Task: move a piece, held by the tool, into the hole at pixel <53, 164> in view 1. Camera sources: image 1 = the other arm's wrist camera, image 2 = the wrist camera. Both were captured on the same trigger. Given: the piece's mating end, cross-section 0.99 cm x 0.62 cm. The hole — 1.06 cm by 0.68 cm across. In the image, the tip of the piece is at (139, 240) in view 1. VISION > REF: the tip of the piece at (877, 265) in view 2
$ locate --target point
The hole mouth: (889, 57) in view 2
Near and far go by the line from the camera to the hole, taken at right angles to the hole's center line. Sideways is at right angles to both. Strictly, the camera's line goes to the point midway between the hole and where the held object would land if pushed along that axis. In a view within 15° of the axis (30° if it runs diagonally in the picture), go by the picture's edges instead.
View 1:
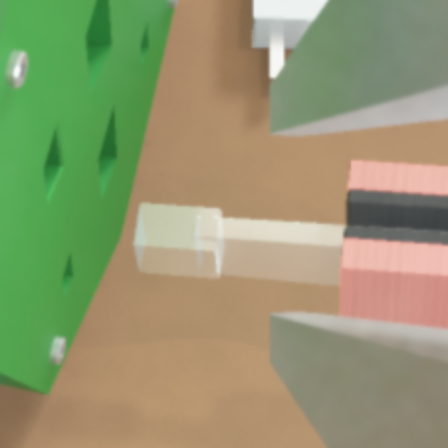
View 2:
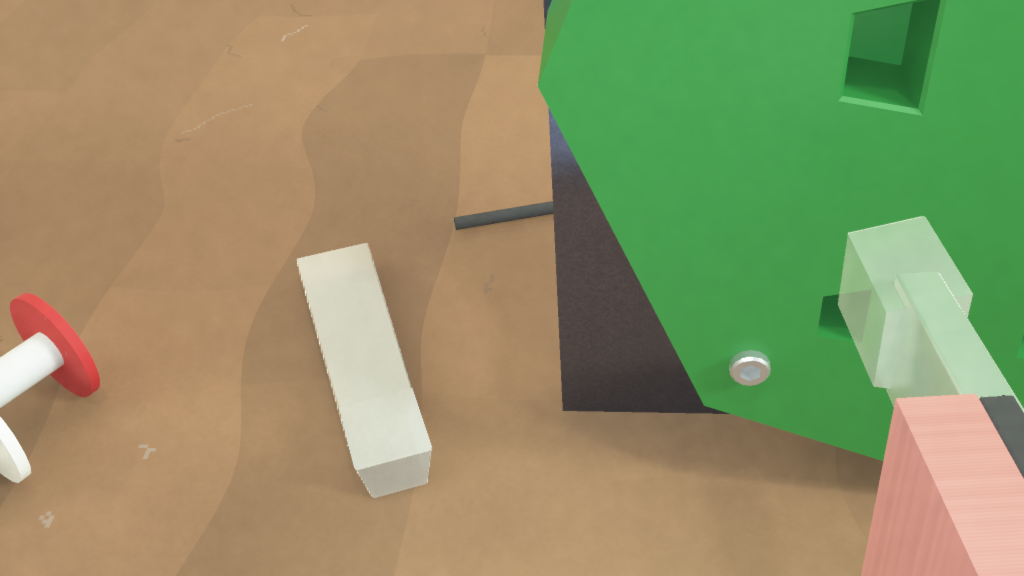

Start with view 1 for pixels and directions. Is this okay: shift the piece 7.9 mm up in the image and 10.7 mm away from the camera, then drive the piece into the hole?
Not yet. That move goes the wrong way. Tilt the piece's back end 7.2° down in the image, pivoting on its tip. Shift the piece 7.9 mm up in the image and 10.7 mm toward the camera. Then guide it straight in.
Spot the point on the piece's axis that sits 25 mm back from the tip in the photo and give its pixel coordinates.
(315, 254)
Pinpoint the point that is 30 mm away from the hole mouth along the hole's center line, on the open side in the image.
(269, 208)
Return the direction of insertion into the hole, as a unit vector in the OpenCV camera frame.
[-0.97, -0.20, 0.11]
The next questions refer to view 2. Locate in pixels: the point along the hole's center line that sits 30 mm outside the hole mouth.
(973, 278)
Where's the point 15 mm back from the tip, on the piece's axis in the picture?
(935, 378)
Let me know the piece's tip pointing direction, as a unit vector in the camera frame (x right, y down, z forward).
[-0.01, -0.58, 0.82]
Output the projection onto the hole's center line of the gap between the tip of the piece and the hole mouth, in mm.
12.0 mm
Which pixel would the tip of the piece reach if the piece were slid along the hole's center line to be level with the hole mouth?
(855, 185)
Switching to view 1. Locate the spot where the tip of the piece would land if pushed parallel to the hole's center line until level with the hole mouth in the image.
(58, 223)
